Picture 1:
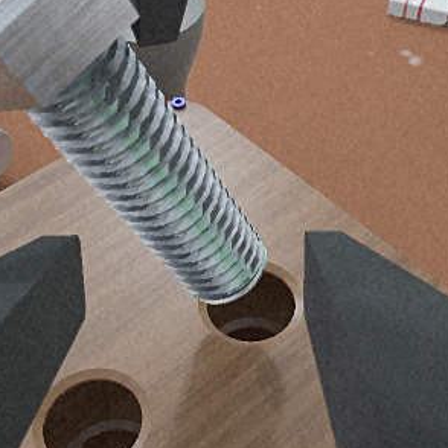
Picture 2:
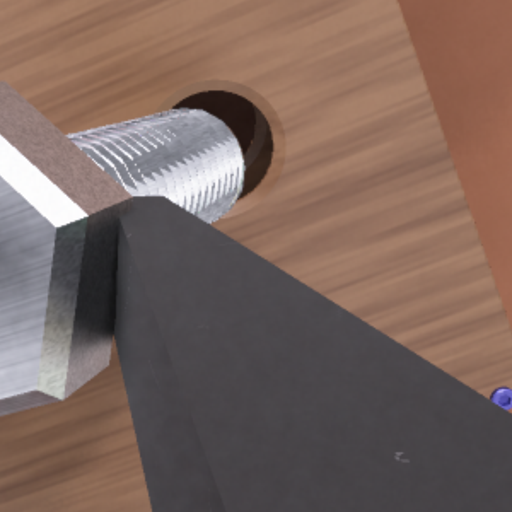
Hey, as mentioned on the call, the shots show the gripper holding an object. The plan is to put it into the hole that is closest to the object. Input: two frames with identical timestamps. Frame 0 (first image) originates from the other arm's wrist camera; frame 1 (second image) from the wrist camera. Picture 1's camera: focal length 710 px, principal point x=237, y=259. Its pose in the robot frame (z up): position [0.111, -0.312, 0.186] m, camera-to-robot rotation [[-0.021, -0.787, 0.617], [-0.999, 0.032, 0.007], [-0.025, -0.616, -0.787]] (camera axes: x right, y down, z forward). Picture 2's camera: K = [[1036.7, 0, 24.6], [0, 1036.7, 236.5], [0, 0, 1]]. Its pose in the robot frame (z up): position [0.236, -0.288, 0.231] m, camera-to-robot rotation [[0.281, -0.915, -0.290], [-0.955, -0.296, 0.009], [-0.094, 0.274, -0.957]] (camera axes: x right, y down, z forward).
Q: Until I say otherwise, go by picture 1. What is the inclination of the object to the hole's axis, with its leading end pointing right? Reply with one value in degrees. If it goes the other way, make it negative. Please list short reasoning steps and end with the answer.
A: Leading end at x=226, y=267
50 mm back along its center line: x=104, y=112
If it were straight, that would be at x=215, y=82
The difference has a component of 112.7 px left
At about 6.06 px/mm, that's 112.7 / 6.06 = 18.6 mm
Its rear end leans asin(18.6 / 50) = 22° that way, so its leading end points right
So: +22
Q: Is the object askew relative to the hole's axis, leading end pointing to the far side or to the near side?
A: far side
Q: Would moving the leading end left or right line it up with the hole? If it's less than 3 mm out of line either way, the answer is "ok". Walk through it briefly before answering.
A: Leading end at x=226, y=267, hole at x=250, y=301
Gap along the axis ≈ 15.3 mm
Pushed straight in, it lands at x=228, y=306
Its miss has a component of 22.2 px left
Scale that way ≈ 4.22 px/mm
Offset = 22.2 / 4.22 = 5.3 mm
So: right
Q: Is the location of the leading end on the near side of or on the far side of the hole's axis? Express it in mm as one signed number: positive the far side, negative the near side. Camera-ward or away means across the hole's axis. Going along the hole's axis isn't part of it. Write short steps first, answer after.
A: Picture 1: leading end at x=226, y=267, hole at x=250, y=301
Picture 2: leading end at x=187, y=167, hole at x=213, y=150
Let g be the gap along the axis, d the offset away from picture 1's camera, and s the offset to the right in picture 1
s ≈ -5.3 mm
In picture 1 it looks 7.5 mm out along the axis: 0.57 g + 0.82 d + 0.02 s = 7.5
In picture 2 it looks 0.9 mm out along the axis: 0.21 g - 0.75 d + 0.63 s = 0.9
Solving: g = 15.3 mm, d = -1.4 mm
So: -1.4
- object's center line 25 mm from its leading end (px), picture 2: x=132, y=189
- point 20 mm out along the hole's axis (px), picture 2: x=223, y=175
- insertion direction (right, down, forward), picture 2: [0.09, -0.27, 0.96]
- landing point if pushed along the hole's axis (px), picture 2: x=183, y=149
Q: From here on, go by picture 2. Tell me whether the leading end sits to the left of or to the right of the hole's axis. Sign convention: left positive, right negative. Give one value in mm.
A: +5.4
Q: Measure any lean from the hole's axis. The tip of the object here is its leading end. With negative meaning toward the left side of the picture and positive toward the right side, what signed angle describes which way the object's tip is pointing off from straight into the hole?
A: +22°
